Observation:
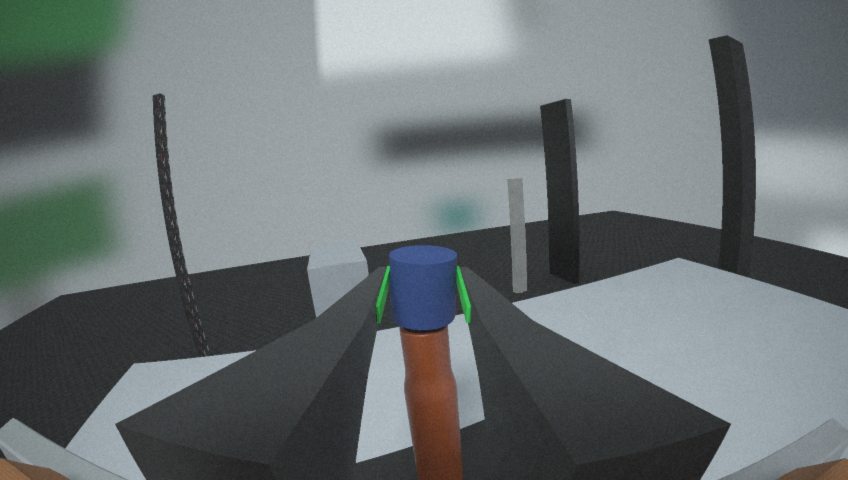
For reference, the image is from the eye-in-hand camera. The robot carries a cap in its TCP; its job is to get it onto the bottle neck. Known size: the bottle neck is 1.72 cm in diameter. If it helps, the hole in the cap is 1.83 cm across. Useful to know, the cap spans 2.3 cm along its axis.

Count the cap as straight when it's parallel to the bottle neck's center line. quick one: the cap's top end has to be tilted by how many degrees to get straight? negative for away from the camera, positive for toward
-3°
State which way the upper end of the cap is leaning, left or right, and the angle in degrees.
Right, 6 degrees
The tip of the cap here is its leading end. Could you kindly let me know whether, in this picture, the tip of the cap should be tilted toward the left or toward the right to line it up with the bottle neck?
The tip should be tilted toward the right.
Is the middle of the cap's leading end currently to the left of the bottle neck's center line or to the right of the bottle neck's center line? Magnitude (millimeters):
0.3 mm right
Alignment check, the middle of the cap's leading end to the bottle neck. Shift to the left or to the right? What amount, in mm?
0.3 mm left
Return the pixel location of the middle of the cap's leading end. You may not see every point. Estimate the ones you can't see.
(423, 315)
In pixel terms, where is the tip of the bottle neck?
(423, 324)
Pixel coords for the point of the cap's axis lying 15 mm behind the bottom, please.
(423, 275)
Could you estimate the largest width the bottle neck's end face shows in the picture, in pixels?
49
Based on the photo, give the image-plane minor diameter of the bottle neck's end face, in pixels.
20
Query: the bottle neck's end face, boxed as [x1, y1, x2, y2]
[399, 314, 447, 335]
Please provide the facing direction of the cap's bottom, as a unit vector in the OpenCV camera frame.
[0.00, 0.97, 0.26]
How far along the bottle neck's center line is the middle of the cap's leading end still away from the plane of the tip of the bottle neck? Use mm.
3.0 mm
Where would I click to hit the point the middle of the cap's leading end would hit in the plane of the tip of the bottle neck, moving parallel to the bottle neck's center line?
(424, 323)
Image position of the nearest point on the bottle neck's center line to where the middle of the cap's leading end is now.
(422, 316)
